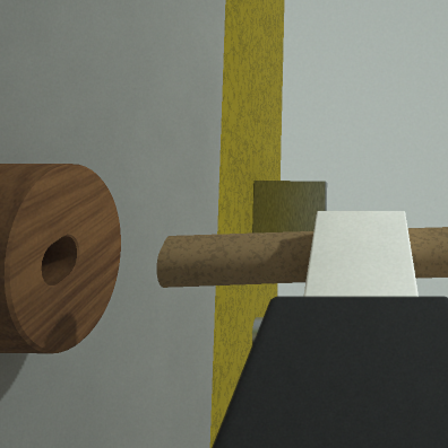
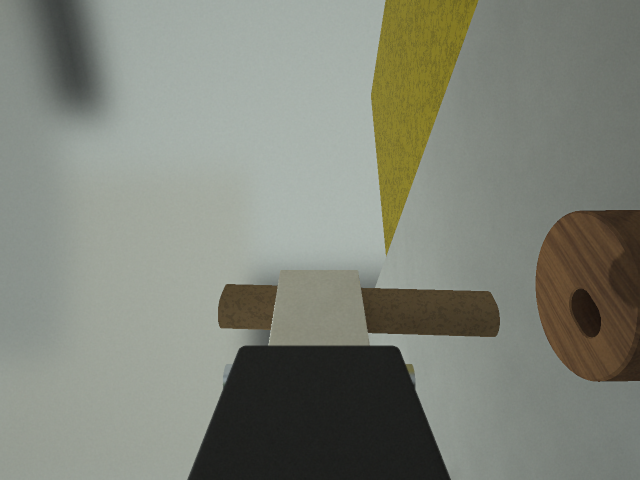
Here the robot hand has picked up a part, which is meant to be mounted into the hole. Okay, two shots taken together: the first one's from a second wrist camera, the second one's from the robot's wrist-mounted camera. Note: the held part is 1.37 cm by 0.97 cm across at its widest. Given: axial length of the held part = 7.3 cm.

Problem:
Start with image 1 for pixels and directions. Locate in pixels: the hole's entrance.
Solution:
(61, 260)

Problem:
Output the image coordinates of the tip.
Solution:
(166, 261)

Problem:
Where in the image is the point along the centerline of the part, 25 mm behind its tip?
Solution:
(271, 257)

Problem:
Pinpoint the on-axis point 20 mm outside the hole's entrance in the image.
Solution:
(144, 261)

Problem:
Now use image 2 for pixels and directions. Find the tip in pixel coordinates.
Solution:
(490, 313)

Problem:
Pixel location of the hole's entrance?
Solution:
(584, 312)

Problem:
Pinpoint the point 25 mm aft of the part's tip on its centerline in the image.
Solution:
(398, 310)

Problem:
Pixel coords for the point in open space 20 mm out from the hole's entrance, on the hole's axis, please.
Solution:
(511, 313)

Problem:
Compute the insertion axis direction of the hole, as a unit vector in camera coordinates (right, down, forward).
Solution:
[1.00, -0.01, 0.01]

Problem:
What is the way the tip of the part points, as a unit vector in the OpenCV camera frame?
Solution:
[1.00, 0.02, -0.05]

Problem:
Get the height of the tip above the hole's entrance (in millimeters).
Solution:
25.5

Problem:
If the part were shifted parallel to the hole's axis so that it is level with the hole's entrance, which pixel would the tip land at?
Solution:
(584, 312)

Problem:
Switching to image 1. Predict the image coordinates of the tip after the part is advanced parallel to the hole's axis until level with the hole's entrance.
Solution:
(61, 260)

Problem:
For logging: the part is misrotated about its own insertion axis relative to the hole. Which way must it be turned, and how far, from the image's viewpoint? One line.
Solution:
clockwise 12 degrees

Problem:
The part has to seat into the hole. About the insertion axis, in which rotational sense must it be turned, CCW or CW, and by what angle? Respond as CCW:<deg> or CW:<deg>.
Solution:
CW:12

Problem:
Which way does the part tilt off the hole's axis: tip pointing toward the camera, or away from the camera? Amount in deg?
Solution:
3° toward

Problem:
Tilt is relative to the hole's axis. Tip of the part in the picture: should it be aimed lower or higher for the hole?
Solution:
higher

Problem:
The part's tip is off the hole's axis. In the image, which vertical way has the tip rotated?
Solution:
Down

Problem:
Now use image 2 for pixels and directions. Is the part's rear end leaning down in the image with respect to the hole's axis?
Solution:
no
